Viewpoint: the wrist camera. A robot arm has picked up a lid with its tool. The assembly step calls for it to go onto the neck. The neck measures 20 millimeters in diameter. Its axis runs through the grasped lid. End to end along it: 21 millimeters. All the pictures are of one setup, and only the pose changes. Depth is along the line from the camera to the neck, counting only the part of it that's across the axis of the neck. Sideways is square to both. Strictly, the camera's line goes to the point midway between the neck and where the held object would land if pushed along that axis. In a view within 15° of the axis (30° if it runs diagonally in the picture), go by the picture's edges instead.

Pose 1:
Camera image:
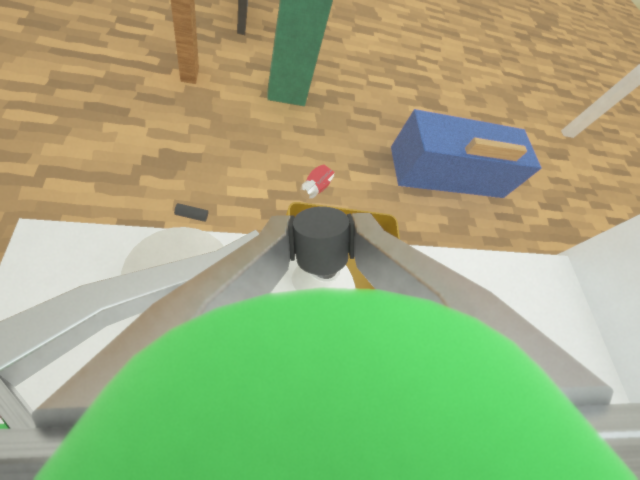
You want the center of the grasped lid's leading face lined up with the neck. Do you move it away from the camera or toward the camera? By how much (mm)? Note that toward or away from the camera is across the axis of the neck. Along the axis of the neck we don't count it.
Away, 2.2 mm
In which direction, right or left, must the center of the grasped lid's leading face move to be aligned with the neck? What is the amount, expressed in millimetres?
Right, 2.2 mm
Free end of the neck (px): (323, 264)
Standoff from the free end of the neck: 6.1 mm

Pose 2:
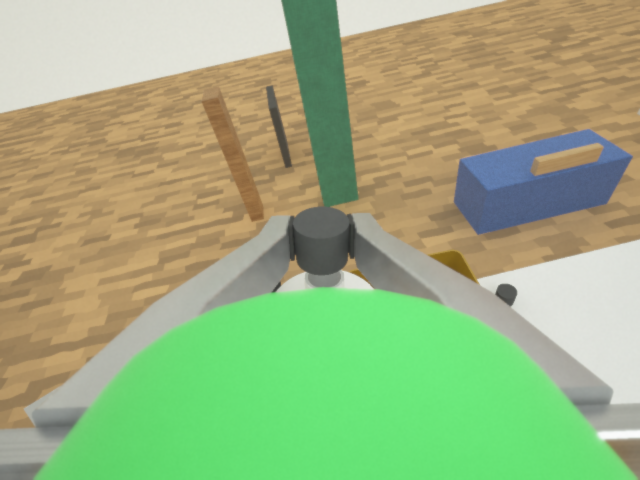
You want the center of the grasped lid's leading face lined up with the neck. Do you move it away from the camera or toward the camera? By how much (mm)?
Toward, 2.3 mm
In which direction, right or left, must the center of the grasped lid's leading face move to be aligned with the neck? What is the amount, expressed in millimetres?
Right, 0.8 mm
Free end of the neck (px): (324, 276)
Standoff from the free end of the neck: 10.1 mm

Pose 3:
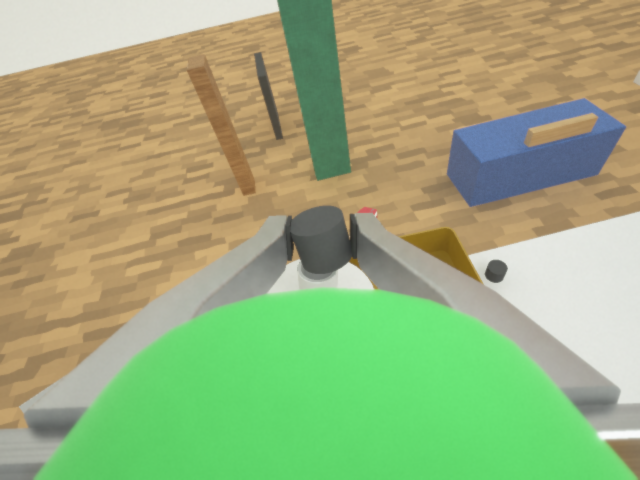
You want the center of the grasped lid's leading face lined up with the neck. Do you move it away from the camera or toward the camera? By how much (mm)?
Toward, 0.3 mm
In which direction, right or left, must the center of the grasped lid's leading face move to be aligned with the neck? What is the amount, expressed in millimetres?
Left, 4.9 mm
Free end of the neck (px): (317, 267)
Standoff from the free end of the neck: 6.4 mm

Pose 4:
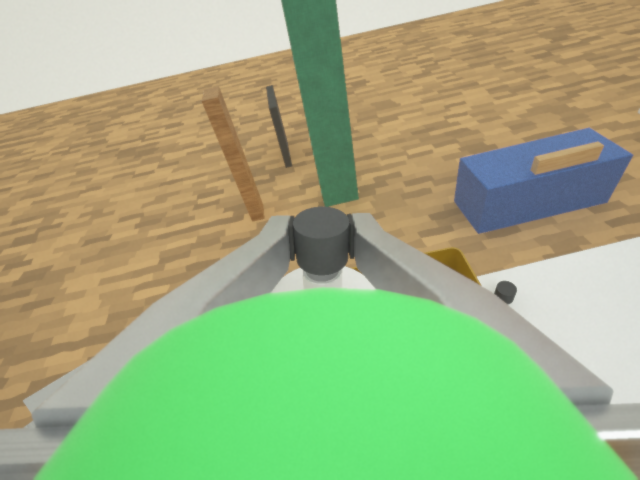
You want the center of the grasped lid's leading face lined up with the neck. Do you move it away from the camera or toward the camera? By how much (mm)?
Away, 0.1 mm
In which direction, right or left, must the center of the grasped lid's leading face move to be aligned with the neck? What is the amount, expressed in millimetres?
Left, 0.2 mm
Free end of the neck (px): (322, 269)
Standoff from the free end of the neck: 7.9 mm

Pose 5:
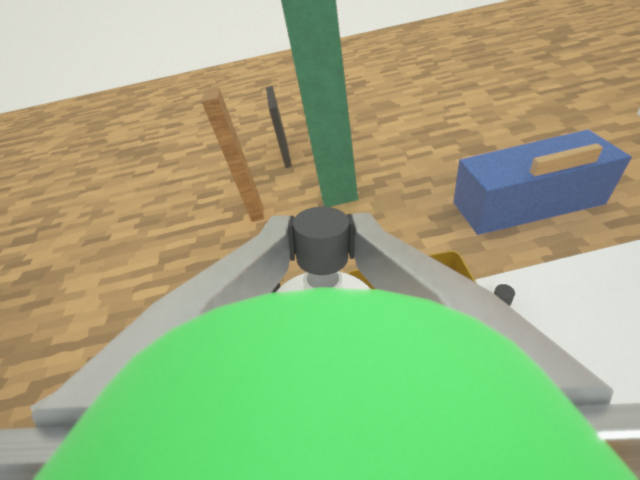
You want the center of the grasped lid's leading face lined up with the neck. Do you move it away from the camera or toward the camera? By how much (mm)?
0.0 mm
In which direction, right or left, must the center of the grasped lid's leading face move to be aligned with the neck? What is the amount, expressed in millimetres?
0.0 mm
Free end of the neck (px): (322, 278)
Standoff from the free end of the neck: 13.4 mm

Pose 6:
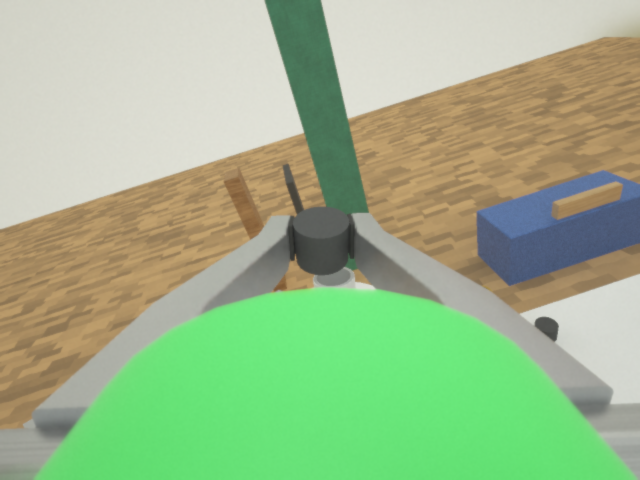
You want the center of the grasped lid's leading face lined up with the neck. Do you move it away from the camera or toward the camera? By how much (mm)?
Toward, 4.6 mm
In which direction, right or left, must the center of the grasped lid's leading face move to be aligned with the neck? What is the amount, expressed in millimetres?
Right, 4.1 mm
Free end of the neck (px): (333, 276)
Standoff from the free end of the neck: 8.3 mm

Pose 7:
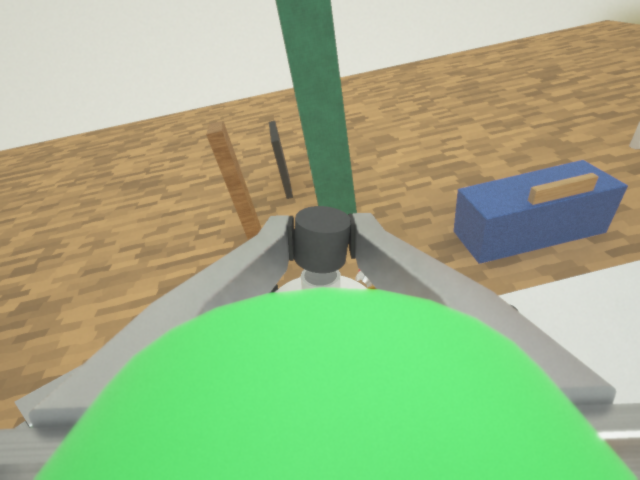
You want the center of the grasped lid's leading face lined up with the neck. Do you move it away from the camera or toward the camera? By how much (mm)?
Away, 1.9 mm
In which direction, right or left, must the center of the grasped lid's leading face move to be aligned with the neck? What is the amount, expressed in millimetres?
Right, 0.1 mm
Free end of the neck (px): (320, 274)
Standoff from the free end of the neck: 11.8 mm
